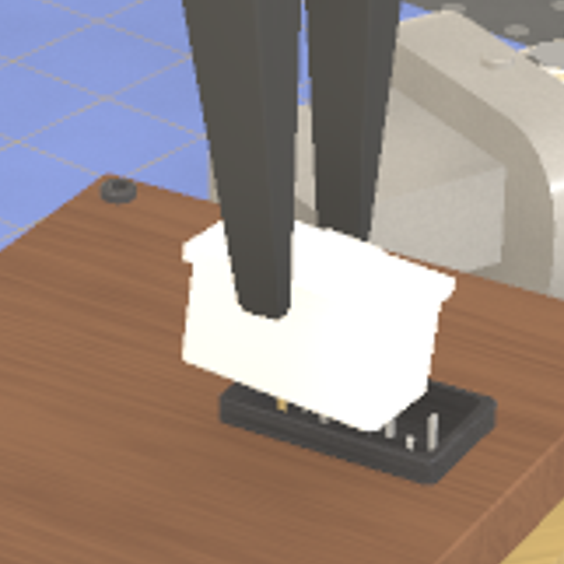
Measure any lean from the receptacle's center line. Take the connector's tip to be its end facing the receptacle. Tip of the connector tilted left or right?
Left
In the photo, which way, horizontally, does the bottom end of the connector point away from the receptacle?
Left
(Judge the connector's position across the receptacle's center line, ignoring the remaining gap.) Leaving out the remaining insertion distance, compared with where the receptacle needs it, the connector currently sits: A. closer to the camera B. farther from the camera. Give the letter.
A
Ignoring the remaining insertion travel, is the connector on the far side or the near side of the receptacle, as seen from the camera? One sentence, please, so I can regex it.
It is on the near side.
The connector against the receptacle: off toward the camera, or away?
toward the camera
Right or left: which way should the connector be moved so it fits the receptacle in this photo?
right
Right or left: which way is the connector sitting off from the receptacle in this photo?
left
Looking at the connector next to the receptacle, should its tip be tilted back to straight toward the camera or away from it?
Its tip should be tilted back away from the camera.
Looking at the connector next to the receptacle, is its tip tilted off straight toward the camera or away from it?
Its tip is tilted off toward the camera.
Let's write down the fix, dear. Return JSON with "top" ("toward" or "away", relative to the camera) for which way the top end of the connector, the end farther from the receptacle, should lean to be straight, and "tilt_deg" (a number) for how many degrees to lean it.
{"top": "toward", "tilt_deg": 2}
